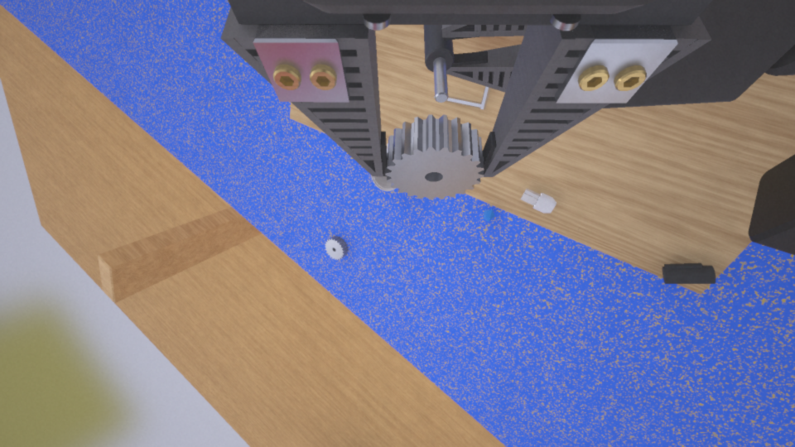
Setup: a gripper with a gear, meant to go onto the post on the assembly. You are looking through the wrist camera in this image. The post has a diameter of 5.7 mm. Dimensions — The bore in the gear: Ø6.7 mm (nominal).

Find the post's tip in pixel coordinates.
[441, 98]

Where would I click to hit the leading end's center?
[433, 147]

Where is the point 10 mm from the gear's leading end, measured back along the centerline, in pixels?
[433, 169]

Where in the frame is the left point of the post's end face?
[436, 99]

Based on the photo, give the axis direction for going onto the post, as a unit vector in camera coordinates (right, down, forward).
[0.01, -0.92, 0.40]

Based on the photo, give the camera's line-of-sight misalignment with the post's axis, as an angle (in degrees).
46

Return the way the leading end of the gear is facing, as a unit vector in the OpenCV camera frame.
[0.04, -0.92, 0.40]

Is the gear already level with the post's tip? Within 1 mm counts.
No

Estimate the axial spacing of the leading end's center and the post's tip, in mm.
26

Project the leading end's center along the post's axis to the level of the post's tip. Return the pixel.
[431, 96]

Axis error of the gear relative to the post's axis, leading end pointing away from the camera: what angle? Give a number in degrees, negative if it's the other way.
0

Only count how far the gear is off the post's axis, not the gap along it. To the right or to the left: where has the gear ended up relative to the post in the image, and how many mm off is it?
To the left, 4 mm

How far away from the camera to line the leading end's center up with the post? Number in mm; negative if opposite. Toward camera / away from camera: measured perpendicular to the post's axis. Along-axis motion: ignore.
2

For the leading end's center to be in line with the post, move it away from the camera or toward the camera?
Away

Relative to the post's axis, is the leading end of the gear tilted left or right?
Right
